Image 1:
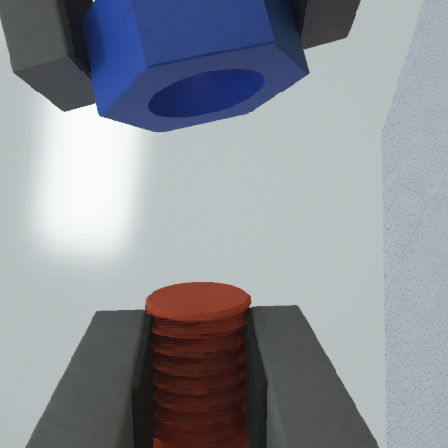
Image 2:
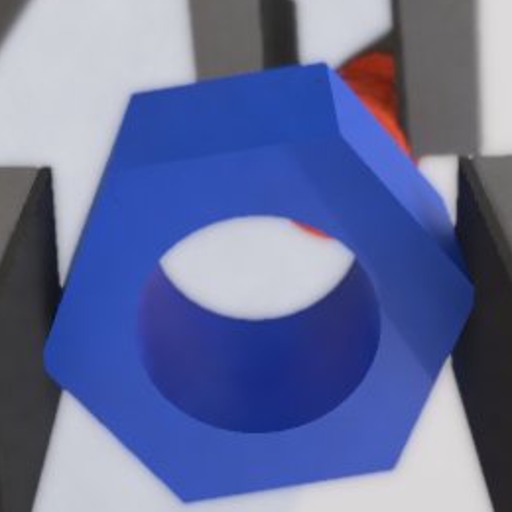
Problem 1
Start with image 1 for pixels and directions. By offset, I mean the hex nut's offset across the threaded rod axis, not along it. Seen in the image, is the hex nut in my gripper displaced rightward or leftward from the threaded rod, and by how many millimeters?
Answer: Rightward, 2.1 mm
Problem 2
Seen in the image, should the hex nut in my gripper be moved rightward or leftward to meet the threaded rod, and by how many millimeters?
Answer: Leftward, 2.1 mm
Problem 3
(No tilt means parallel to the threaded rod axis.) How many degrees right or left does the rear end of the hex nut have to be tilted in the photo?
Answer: 12° right.
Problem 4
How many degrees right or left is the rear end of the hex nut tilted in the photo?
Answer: 12° left.
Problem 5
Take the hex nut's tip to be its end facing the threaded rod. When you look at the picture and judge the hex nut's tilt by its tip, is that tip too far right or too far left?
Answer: The tip is too far right.
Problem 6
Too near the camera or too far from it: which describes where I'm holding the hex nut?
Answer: Too near the camera.
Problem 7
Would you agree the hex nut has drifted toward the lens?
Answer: Yes
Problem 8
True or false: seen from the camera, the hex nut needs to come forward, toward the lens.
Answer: False
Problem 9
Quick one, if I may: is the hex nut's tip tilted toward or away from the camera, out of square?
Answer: Toward
